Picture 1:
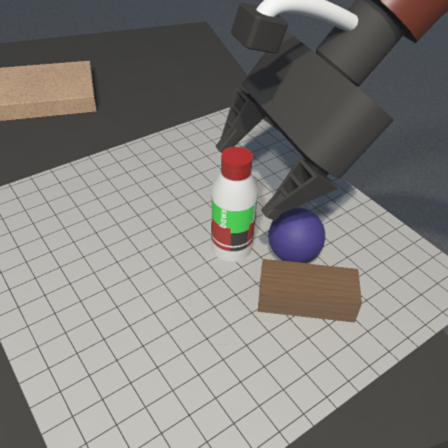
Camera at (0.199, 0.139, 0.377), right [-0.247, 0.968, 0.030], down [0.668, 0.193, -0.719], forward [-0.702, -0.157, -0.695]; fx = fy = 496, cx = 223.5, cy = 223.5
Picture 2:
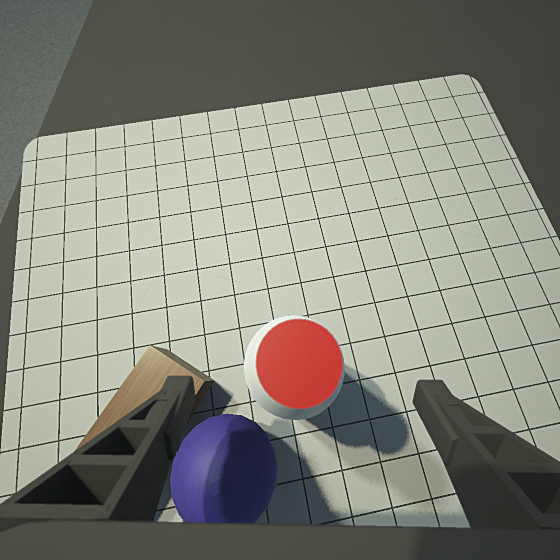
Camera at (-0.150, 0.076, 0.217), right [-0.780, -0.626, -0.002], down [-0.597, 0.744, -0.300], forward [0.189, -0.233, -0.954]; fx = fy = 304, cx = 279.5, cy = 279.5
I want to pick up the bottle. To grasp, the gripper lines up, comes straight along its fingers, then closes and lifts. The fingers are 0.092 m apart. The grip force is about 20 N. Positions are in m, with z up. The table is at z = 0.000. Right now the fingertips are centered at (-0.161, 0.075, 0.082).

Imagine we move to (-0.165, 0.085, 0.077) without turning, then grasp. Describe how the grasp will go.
A finger catches its edge, and pushes it aside.

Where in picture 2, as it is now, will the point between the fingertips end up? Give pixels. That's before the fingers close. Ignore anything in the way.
(296, 416)

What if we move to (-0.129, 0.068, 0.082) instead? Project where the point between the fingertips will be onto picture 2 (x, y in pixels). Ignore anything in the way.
(255, 328)

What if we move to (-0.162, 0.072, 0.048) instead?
(303, 385)

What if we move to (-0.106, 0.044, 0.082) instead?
(251, 261)
